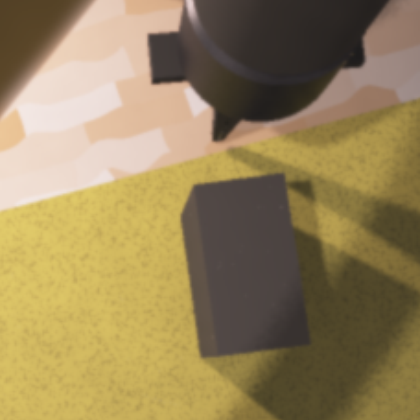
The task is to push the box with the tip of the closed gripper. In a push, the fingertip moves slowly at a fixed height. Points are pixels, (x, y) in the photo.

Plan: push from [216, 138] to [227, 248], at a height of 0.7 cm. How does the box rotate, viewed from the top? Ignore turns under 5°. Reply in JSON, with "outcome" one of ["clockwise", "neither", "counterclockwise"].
{"outcome": "neither"}
